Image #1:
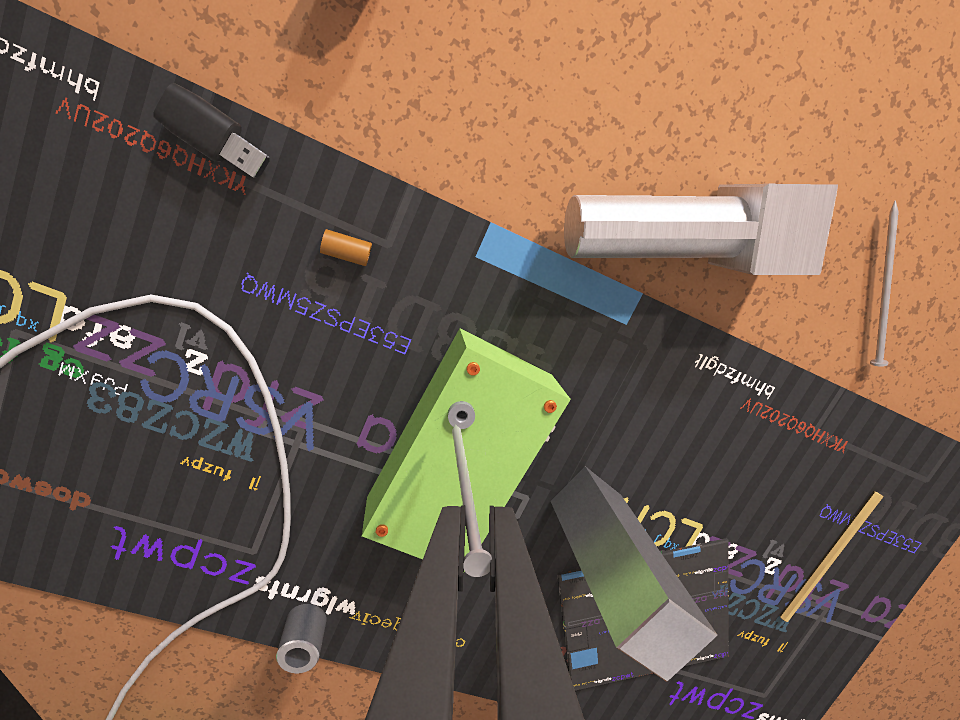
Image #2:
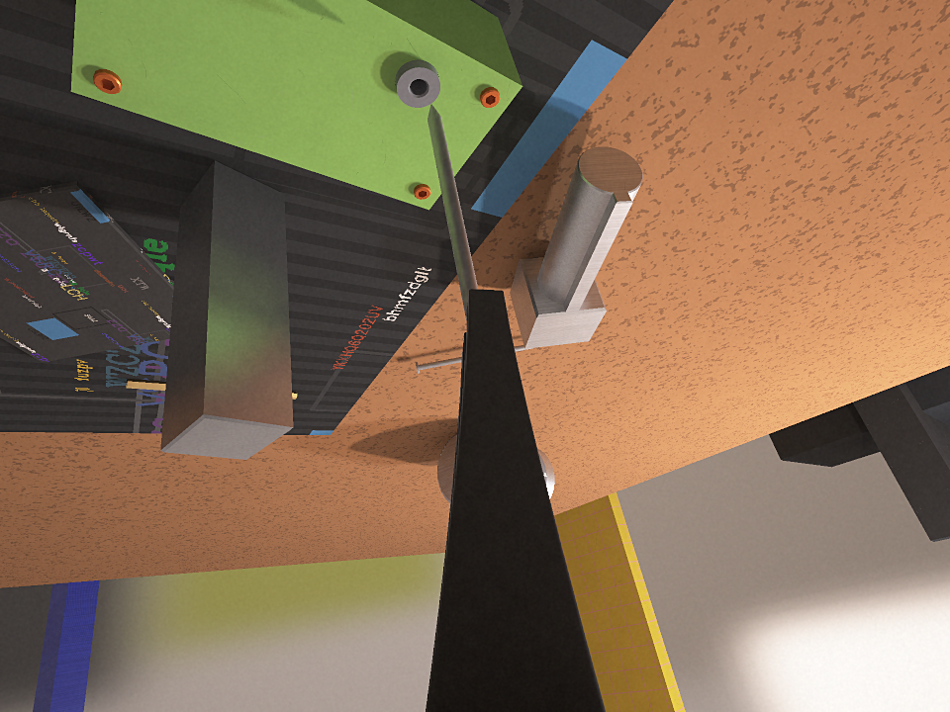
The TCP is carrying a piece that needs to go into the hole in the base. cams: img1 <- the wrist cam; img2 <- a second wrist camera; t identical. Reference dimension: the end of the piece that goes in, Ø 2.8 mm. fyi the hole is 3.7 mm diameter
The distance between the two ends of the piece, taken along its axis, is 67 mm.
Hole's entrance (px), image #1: (461, 416)
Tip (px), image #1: (455, 425)
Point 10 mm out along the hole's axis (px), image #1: (464, 428)
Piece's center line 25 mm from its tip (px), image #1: (461, 463)
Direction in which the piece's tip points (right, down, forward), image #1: [-0.11, -0.32, 0.94]
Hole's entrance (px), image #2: (418, 88)
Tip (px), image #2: (431, 105)
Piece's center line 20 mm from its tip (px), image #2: (446, 176)
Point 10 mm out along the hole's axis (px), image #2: (425, 119)
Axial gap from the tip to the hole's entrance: 9 mm
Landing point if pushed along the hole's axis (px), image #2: (424, 75)
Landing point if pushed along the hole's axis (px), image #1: (453, 413)

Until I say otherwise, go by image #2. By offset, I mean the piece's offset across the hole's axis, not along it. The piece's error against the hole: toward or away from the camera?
Toward

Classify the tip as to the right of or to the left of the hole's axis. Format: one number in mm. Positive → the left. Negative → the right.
-2

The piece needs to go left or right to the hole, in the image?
Left

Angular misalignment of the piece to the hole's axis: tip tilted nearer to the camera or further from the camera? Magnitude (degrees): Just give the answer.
1° further

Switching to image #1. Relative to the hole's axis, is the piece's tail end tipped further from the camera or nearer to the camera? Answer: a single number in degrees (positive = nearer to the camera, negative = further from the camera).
-1

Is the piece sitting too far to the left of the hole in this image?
Yes
